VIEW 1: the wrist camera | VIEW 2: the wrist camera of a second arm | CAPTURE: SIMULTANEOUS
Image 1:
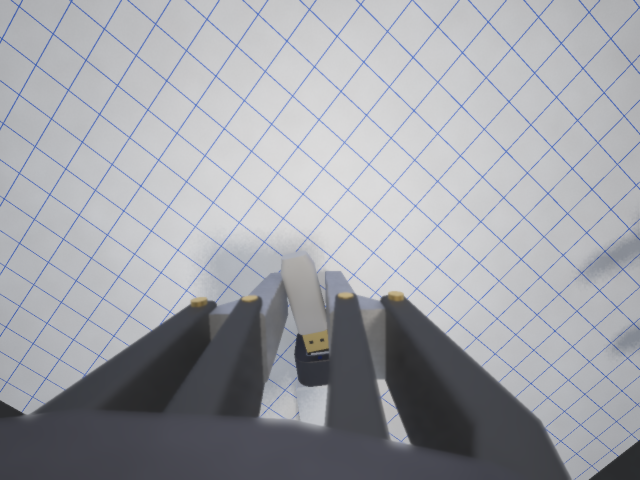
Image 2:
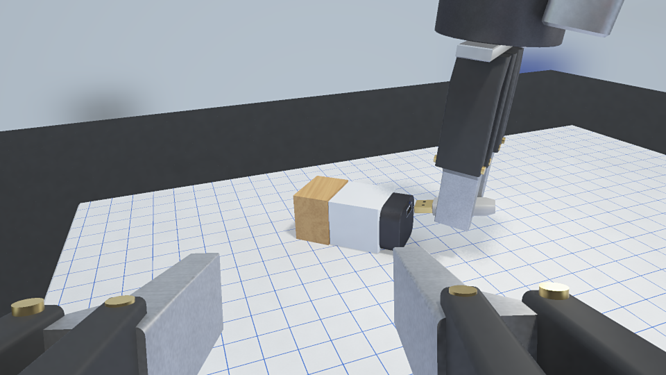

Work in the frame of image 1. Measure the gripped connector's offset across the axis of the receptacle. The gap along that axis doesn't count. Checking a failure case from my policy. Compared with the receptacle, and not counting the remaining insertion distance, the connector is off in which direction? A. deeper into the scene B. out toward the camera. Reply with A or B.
B

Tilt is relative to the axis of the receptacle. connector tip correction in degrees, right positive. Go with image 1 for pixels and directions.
-6.1

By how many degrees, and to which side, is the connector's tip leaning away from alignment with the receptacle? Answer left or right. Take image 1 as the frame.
6.1 degrees, right

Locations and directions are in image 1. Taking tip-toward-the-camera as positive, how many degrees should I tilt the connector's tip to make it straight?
6.3 degrees

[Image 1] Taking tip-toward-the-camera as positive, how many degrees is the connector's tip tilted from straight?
-6.3 degrees

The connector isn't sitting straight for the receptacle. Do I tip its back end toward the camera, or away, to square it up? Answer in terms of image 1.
Away
